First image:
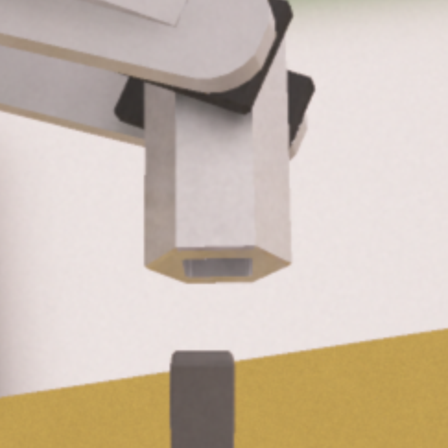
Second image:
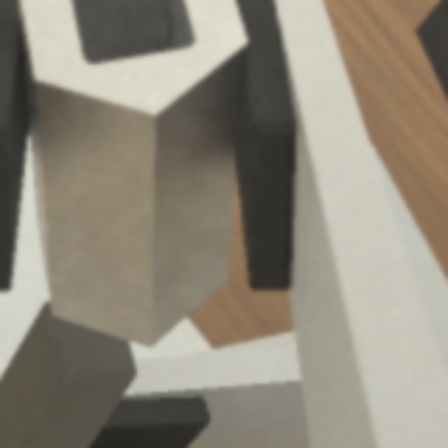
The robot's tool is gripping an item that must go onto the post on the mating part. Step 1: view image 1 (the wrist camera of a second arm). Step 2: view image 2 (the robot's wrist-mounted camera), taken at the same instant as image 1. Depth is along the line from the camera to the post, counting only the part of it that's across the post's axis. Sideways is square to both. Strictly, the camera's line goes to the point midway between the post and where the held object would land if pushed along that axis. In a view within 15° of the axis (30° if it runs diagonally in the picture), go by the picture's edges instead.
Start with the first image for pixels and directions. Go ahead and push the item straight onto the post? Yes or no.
No. Swing the item's back end 21 degrees toward the camera, pivoting on its leading end. Turn it 3 degrees counterclockwise, as seen from its back end. Shift the item 1.5 mm left. Then push it straight on.
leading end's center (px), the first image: (217, 267)
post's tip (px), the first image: (202, 354)
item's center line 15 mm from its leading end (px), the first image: (215, 124)
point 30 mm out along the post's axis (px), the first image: (202, 43)
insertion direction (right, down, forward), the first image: [0.00, 0.99, 0.17]
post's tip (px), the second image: (92, 335)
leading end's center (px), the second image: (130, 251)
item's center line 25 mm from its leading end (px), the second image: (130, 48)
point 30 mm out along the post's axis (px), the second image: (248, 87)
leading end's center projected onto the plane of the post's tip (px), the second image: (90, 315)
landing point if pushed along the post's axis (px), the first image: (217, 355)
